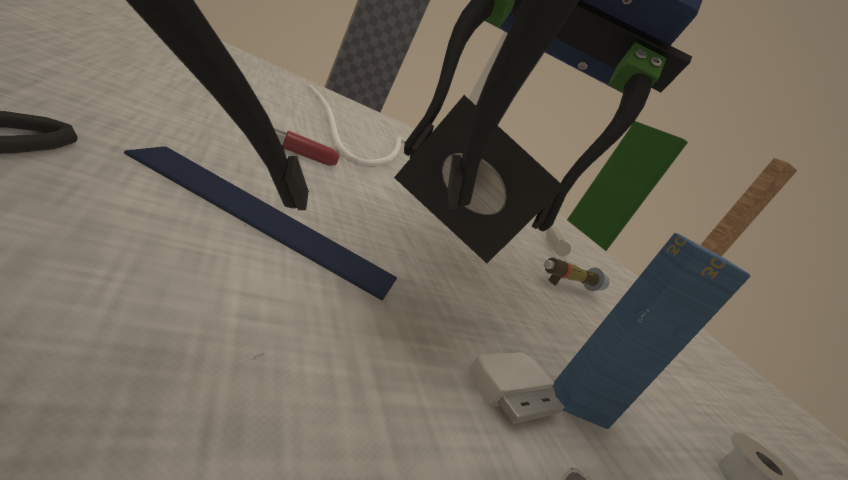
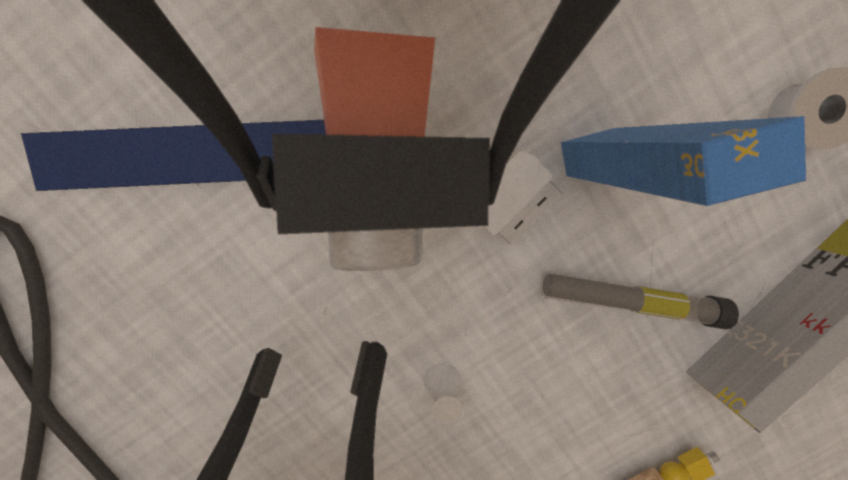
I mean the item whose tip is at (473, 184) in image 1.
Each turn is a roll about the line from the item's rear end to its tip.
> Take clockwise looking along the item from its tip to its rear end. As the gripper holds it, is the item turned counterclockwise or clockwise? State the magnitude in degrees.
13 deg clockwise
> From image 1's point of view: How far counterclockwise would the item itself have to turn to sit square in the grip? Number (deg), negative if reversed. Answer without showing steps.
13
